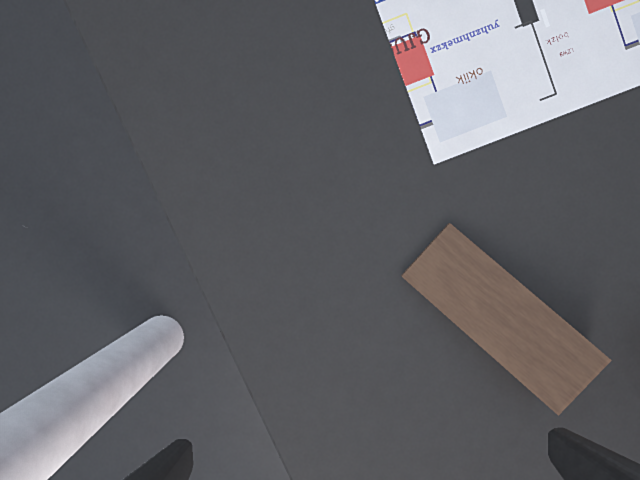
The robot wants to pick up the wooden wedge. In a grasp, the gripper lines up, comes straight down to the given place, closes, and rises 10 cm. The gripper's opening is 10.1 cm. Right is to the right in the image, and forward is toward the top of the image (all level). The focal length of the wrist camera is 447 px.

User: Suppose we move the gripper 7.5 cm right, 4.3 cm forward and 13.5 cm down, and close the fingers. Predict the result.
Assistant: It slips out of the fingers as they lift.
